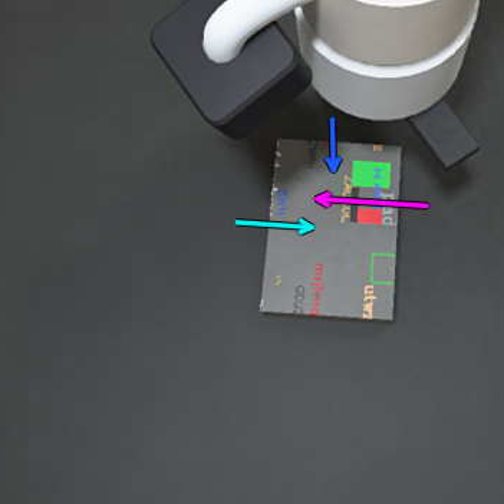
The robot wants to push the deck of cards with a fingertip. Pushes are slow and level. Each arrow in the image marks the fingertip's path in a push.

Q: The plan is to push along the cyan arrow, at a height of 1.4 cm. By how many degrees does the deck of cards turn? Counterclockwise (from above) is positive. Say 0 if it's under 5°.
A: 0
